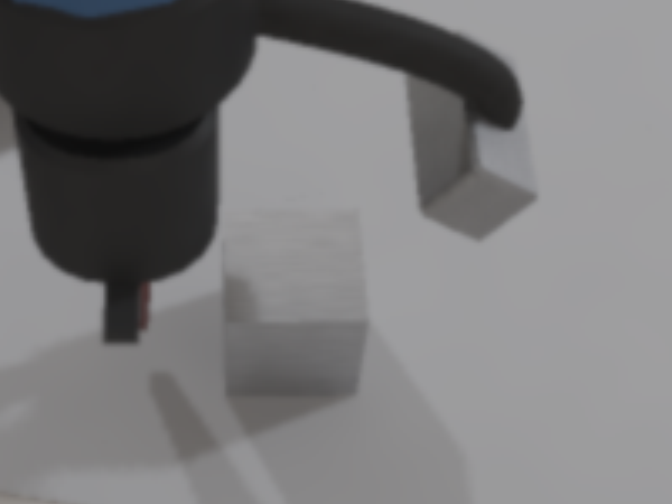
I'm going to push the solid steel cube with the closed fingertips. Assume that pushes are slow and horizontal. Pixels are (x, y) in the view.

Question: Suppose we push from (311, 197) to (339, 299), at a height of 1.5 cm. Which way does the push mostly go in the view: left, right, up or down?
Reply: down

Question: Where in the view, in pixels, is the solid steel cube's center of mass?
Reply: (291, 304)

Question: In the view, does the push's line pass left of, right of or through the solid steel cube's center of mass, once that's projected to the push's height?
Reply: Right of it

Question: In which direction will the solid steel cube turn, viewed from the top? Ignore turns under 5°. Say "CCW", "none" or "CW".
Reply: CW
